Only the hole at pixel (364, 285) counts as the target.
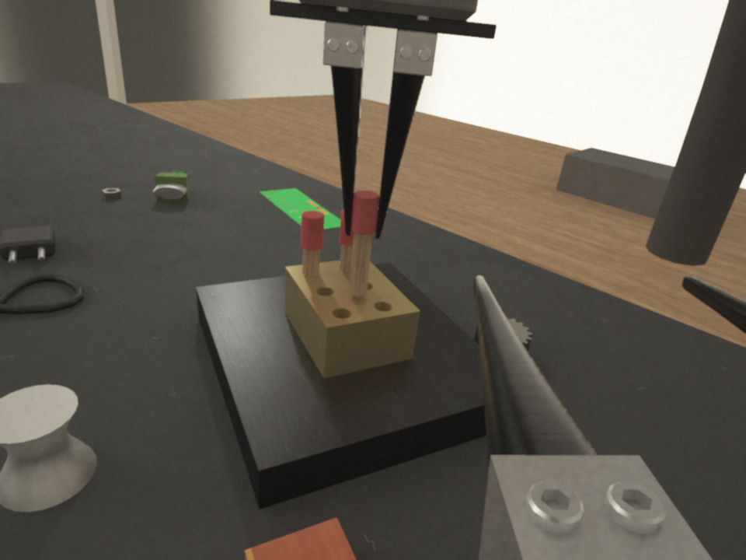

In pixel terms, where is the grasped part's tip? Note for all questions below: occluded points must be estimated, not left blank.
[357, 293]

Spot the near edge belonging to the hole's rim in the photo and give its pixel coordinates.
[363, 290]

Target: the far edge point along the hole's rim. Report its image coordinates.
[364, 281]

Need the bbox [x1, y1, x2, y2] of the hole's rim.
[355, 281, 372, 290]

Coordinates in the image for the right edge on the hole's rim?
[372, 286]

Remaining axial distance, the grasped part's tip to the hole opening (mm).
0.9 mm

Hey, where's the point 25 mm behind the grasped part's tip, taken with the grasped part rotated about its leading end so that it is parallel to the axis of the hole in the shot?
[361, 254]

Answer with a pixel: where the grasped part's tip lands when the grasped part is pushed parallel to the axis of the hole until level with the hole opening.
[357, 295]

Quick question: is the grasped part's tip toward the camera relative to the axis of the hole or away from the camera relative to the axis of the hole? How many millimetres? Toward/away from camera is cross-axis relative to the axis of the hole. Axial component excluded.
12.1 mm toward

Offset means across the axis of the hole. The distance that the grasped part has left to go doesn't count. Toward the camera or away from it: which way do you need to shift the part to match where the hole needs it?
Away

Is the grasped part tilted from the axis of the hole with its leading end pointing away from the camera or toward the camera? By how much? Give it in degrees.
0 deg

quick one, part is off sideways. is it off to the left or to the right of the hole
to the left

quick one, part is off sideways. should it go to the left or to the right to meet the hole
to the right

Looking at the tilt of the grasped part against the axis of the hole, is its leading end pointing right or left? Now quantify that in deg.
0 deg
